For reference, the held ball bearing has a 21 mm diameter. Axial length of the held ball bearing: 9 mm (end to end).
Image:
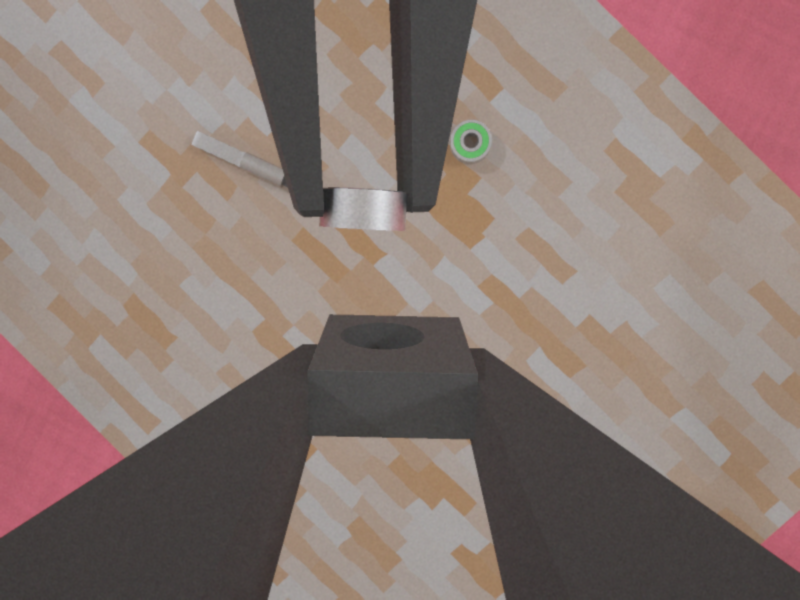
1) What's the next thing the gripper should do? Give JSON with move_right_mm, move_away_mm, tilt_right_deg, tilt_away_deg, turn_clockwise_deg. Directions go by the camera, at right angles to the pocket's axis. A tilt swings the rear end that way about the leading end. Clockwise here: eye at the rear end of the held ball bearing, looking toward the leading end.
{"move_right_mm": 5.4, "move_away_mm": 1.9, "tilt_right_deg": -2, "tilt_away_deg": -8, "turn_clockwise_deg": 0}

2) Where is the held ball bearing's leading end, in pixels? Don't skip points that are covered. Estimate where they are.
(362,228)

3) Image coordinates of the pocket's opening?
(382,335)

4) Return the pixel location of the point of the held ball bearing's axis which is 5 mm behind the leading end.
(363,207)

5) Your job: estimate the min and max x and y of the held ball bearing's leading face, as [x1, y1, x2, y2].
[319, 226, 405, 230]

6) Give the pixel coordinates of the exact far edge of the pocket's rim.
(382,322)

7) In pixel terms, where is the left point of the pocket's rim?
(340,334)

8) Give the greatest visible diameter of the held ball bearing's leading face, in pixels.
86 px

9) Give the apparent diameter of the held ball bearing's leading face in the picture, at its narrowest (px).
1 px

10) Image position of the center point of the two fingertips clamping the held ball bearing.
(363,213)

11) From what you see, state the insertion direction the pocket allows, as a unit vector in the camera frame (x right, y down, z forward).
[-0.03, 0.96, 0.26]

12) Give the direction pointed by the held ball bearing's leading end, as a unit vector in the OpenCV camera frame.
[-0.05, 0.99, 0.12]

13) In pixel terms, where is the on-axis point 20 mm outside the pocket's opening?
(384,259)

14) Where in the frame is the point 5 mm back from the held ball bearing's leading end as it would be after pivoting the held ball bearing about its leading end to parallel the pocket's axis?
(362,208)

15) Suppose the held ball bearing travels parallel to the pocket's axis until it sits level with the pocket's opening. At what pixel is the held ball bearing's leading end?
(361,337)
